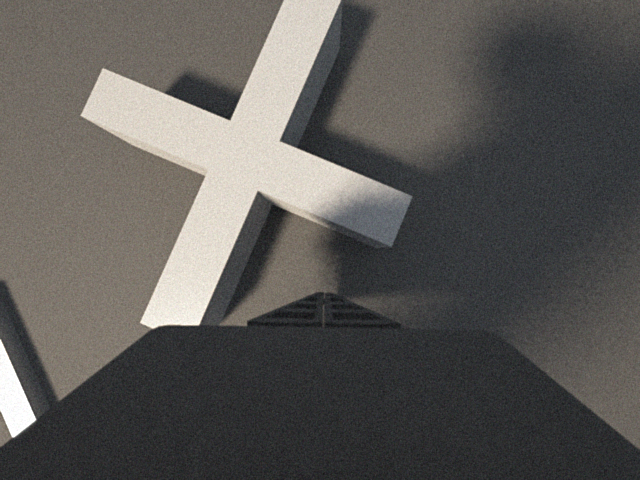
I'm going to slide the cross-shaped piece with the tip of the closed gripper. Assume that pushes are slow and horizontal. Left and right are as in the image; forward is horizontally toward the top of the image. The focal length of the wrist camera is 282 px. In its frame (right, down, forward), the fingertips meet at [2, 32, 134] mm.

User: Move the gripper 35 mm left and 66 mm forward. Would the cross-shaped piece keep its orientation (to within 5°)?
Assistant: Yes.

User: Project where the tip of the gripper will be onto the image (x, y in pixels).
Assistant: [251, 170]

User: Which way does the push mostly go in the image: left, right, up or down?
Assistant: up

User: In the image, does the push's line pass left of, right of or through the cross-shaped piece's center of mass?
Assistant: Through it
